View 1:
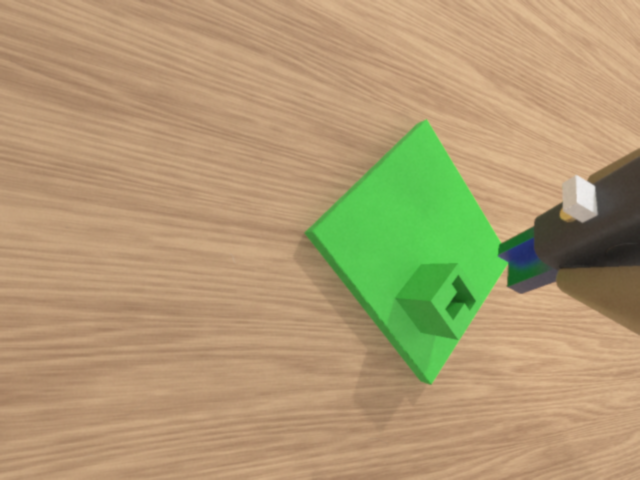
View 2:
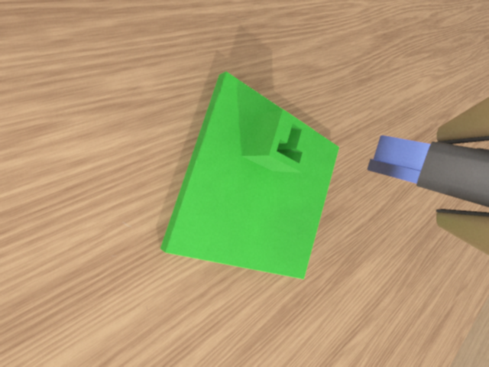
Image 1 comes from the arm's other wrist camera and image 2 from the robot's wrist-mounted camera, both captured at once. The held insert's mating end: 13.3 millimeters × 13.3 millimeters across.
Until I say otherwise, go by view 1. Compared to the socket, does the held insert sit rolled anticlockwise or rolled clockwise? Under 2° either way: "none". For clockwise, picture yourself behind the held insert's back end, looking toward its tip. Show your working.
Across its tip, its midline runs from [513, 290] to [514, 255]
Matched to the socket, that would run from [507, 286] to [519, 259]
So it's rolled about 19° anticlockwise
Answer: Anticlockwise

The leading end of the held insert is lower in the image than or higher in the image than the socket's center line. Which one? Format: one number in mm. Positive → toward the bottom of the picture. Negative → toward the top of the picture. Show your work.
Tip at [513, 272], socket at [458, 301]
Gap along the axis ≈ 29.9 mm
Pushed straight in, it lands at [437, 272]
Its miss has a component of 27.9 px toward the top of the picture
Scale that way ≈ 2.66 px/mm
Offset = 27.9 / 2.66 = 10.5 mm
Answer: -10.5

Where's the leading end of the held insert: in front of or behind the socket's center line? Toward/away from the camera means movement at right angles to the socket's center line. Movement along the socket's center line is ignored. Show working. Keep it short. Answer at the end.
View 1: tip at [513, 272], socket at [458, 301]
View 2: tip at [376, 152], socket at [292, 141]
Let g be the gap along the axis, d the offset away from view 1's camera, and s the offset downward in view 1
s ≈ -10.5 mm
In view 1 it looks 15.5 mm out along the axis: 0.77 g + 0.64 d + 0.03 s = 15.5
In view 2 it looks 30.9 mm out along the axis: 0.7 g - 0.67 d - 0.22 s = 30.9
Solving: g = 30.0 mm, d = -11.4 mm
Answer: In front

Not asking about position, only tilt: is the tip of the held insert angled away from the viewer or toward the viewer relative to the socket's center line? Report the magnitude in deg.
Away, 8°

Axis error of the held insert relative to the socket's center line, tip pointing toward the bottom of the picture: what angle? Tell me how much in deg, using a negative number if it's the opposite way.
19

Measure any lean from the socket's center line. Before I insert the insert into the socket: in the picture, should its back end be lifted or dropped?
Dropped
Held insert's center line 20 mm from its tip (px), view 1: [575, 246]
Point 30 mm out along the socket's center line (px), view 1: [536, 307]
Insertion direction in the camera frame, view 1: [-0.50, 0.08, 0.87]
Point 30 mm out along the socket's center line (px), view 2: [354, 137]
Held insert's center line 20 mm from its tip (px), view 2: [438, 166]
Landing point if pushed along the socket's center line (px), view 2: [315, 154]

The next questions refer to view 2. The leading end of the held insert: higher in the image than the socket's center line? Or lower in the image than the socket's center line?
Lower

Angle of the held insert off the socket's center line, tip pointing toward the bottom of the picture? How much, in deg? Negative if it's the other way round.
-15

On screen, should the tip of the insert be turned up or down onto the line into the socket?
down
